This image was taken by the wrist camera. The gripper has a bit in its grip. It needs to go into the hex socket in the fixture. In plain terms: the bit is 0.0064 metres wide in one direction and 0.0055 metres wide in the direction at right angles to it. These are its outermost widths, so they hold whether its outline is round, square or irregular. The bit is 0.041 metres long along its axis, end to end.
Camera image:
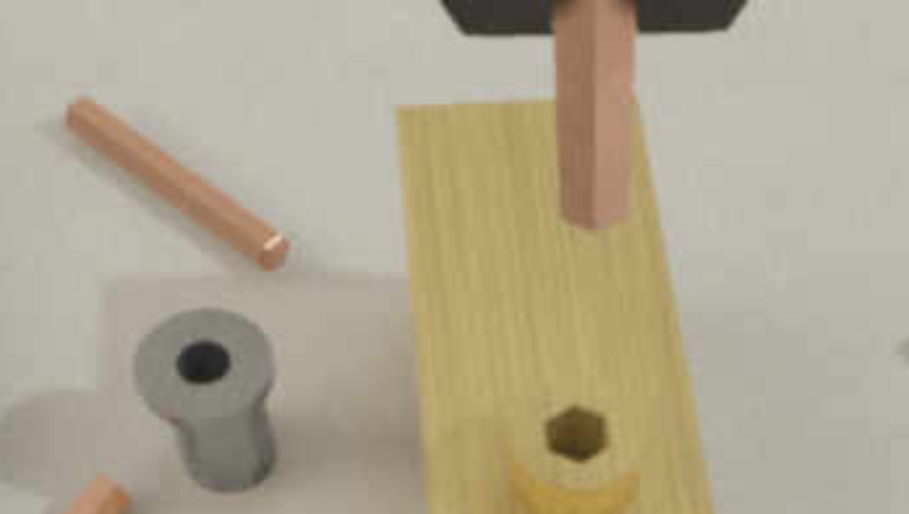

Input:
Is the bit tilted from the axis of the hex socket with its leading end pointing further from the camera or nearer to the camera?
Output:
Further
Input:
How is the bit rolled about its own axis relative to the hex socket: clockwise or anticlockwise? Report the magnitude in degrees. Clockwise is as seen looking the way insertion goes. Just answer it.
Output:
Clockwise, 5°
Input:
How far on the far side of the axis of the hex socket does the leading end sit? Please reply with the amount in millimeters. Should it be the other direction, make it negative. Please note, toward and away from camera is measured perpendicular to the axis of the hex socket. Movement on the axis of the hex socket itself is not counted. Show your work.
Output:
Leading end at [593, 204], hex socket at [577, 431]
Gap along the axis ≈ 31.1 mm
Pushed straight in, it lands at [576, 424]
Its miss has a component of 6.7 px further from the camera
Scale that way ≈ 8.32 px/mm
Offset = 6.7 / 8.32 = 0.8 mm
So: +0.8
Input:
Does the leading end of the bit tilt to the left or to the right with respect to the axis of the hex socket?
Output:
Right
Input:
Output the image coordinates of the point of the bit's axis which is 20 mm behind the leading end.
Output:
[593, 21]
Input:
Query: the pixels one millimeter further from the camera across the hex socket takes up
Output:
8.3
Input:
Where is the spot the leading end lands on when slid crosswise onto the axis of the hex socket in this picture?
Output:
[595, 212]
